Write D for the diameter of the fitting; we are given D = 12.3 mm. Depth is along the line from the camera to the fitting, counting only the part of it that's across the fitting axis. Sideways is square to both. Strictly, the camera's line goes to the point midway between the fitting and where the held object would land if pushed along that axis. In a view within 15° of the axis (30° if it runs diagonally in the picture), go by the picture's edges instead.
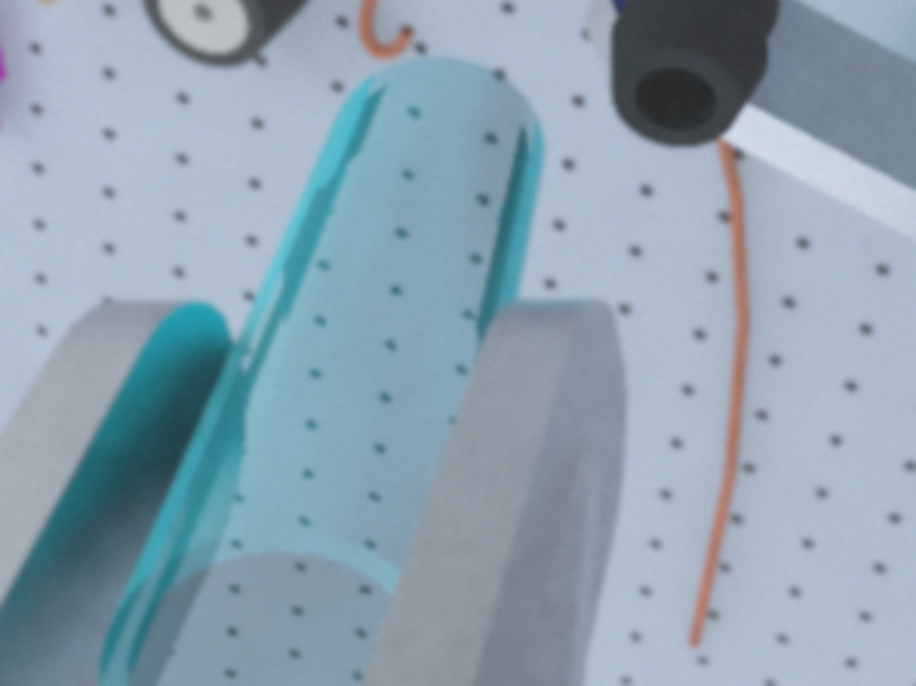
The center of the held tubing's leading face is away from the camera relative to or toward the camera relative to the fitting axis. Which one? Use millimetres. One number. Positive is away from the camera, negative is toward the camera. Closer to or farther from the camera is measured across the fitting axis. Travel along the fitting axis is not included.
6.7
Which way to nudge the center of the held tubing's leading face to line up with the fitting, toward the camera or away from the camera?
toward
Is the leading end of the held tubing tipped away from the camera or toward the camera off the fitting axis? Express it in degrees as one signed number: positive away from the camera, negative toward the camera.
18
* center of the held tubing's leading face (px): [438, 151]
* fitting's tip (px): [675, 99]
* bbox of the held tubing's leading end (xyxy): [329, 55, 544, 244]
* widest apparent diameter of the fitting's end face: 130 px
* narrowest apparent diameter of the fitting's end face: 97 px
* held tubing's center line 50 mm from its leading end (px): [289, 627]
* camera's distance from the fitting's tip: 14.6 cm
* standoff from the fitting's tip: 5.2 mm
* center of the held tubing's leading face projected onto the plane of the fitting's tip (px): [458, 104]
